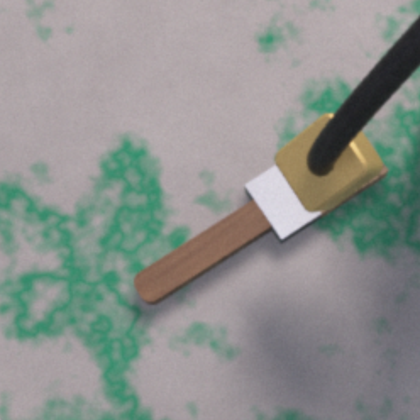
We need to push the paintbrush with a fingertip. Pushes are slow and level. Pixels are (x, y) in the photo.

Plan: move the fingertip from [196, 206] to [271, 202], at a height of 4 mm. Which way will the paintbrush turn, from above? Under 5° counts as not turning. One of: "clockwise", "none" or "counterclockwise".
none
